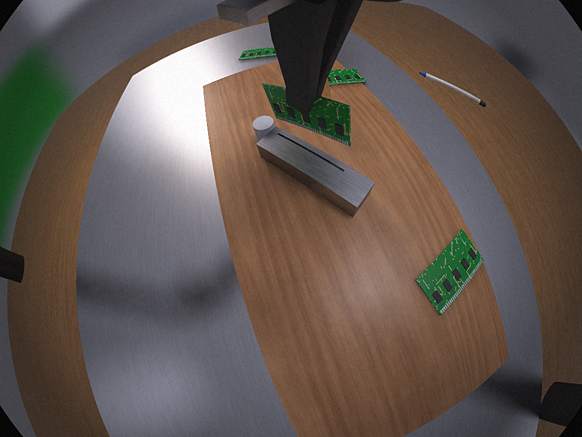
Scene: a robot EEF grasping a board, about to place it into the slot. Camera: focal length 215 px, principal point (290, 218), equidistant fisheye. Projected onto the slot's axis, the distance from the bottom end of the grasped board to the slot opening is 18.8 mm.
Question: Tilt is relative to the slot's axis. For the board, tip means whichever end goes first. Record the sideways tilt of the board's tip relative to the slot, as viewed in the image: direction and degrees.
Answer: Right, 8°

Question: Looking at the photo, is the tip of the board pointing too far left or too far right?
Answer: It's pointing too far right.

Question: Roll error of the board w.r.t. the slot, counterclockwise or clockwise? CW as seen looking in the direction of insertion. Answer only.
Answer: counterclockwise

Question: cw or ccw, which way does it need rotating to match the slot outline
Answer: cw

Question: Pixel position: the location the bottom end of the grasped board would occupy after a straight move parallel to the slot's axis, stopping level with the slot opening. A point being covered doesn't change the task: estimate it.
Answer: (311, 144)

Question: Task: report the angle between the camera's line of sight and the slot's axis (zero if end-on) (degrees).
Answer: 40°

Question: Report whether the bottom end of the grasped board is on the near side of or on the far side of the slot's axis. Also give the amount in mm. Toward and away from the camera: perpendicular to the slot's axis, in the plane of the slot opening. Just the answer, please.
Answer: far side, 6.0 mm

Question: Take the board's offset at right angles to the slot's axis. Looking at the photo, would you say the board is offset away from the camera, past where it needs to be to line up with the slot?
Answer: Yes

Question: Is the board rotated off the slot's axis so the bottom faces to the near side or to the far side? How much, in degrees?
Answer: far side, 2°

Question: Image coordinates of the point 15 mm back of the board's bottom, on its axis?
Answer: (307, 116)

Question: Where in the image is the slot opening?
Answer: (308, 150)

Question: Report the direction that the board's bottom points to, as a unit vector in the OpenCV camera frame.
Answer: [0.23, 0.33, 0.92]

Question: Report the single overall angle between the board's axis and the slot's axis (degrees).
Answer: 8°
